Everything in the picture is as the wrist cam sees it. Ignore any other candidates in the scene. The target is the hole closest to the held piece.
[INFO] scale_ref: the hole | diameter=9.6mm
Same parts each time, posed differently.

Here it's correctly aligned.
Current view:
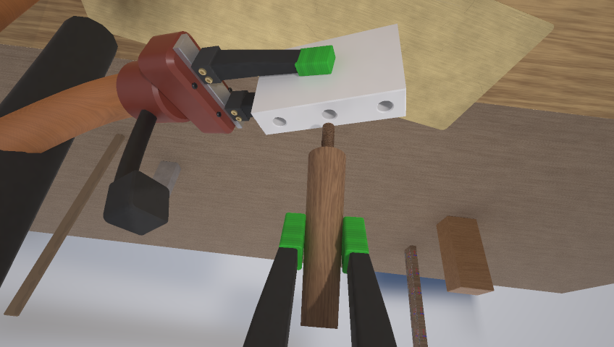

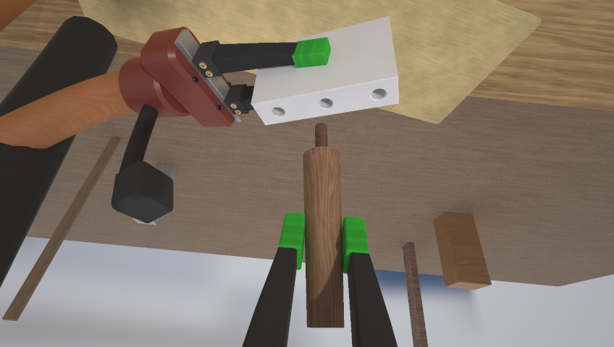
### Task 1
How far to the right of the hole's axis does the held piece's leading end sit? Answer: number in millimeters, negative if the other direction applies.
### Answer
-2.7
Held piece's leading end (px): [320, 125]
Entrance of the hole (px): [325, 104]
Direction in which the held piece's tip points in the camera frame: [0.00, -0.88, 0.48]

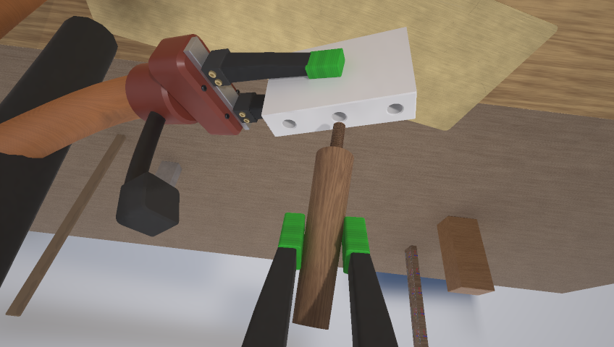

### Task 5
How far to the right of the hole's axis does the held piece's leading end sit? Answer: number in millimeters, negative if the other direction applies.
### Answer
0.4
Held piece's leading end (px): [339, 125]
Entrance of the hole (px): [339, 117]
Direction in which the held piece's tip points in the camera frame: [0.17, -0.88, 0.45]

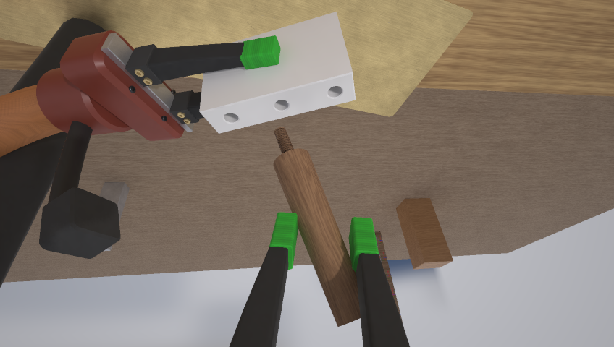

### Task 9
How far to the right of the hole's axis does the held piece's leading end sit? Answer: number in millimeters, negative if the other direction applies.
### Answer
-2.4
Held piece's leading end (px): [279, 130]
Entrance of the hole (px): [281, 106]
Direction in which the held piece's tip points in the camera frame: [-0.34, -0.82, 0.45]

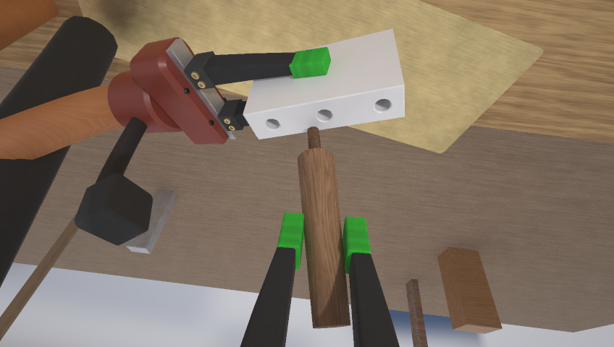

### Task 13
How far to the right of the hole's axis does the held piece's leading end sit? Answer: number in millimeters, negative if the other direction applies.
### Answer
-6.7
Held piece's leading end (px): [313, 130]
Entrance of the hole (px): [324, 116]
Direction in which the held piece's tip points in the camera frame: [-0.06, -0.85, 0.53]

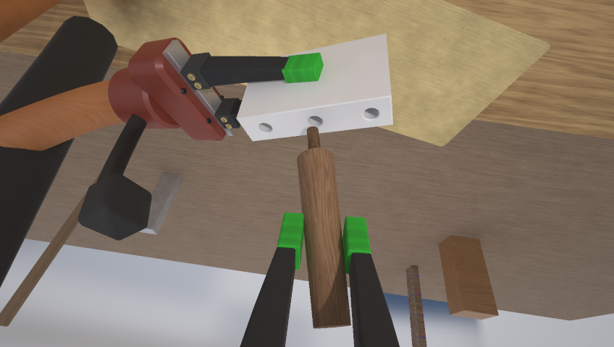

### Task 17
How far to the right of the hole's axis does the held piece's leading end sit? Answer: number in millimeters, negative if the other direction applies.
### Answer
-1.0
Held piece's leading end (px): [312, 129]
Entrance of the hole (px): [315, 121]
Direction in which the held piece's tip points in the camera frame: [-0.07, -0.85, 0.53]

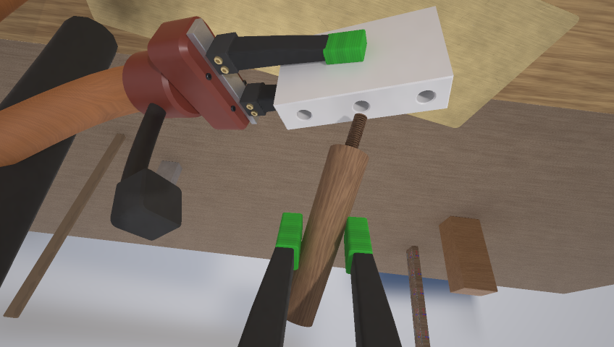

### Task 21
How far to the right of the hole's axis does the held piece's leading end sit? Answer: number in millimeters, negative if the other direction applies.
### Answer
-0.2
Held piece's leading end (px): [360, 116]
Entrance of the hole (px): [361, 107]
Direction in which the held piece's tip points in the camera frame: [0.32, -0.92, 0.22]

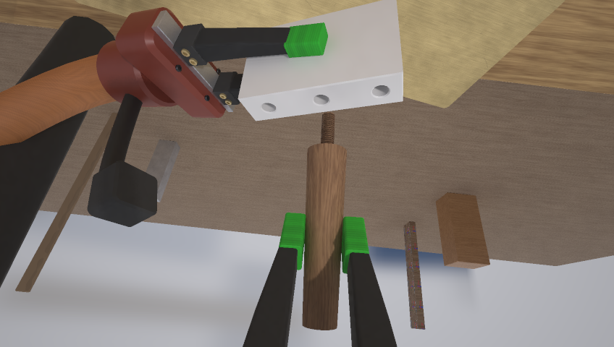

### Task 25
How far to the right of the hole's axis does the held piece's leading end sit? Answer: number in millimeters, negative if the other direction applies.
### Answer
5.0
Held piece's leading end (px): [328, 115]
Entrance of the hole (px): [321, 100]
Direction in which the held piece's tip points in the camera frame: [0.06, -0.95, 0.30]
